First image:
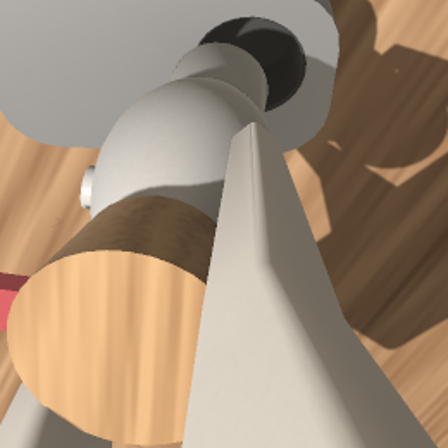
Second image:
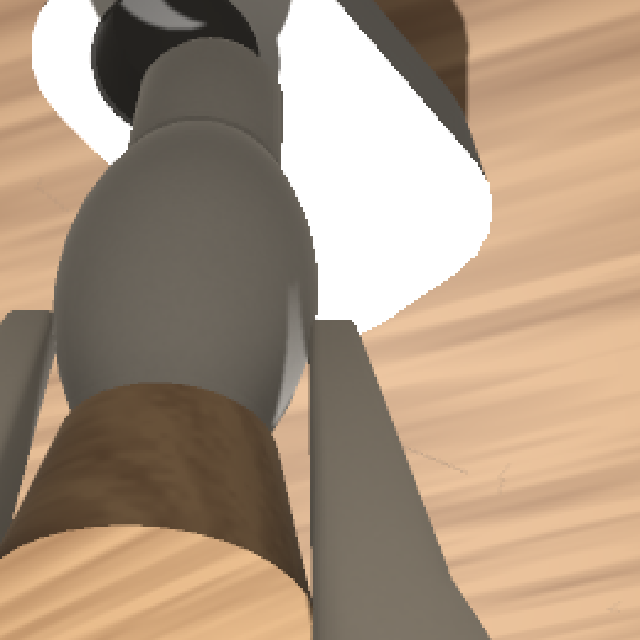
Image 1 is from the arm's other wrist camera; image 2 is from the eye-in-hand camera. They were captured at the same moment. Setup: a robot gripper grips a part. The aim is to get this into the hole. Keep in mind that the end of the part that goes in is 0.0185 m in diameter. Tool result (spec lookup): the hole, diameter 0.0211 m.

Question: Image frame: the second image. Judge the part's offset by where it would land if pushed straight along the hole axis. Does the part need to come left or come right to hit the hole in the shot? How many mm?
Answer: Left, 5.5 mm
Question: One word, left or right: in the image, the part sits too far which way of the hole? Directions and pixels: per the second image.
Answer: right
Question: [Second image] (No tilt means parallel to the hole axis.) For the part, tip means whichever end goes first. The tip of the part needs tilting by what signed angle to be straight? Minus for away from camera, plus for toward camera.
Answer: -12°
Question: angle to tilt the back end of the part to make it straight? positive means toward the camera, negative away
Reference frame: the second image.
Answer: +12°
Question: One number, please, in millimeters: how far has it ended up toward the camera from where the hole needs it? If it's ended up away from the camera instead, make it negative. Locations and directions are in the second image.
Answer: -1.3 mm
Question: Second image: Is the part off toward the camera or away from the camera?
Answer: away from the camera
